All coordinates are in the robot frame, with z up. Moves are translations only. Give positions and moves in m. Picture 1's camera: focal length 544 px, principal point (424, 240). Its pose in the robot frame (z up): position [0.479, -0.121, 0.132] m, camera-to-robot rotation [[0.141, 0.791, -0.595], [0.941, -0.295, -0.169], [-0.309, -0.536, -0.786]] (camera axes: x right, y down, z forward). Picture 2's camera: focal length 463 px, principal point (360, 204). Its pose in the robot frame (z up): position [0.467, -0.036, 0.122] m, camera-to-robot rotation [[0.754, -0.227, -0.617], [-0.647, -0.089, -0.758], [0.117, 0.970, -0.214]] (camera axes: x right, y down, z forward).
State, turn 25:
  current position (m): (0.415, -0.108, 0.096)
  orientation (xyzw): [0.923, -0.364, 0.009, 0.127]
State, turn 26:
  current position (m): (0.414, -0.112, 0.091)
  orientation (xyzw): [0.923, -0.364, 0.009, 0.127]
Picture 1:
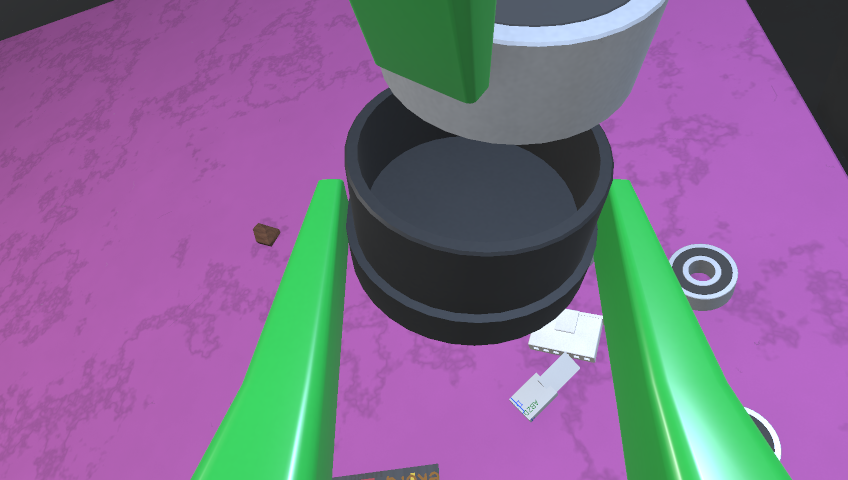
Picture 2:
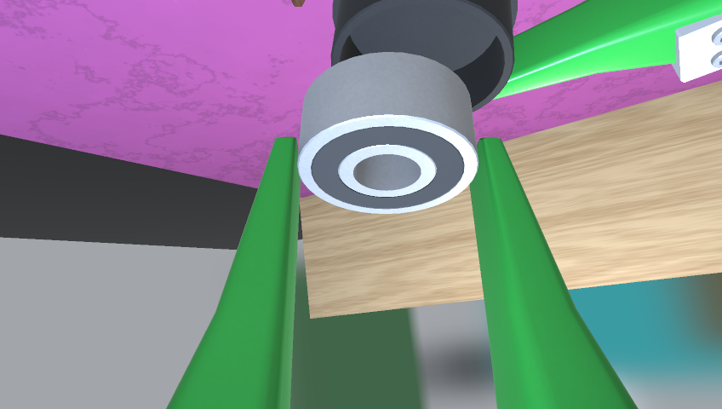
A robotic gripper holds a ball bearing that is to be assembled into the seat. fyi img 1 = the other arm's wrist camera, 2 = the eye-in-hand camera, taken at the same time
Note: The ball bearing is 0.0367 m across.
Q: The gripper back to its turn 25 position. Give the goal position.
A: (0.415, -0.108, 0.096)
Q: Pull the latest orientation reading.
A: [0.923, -0.364, 0.009, 0.127]
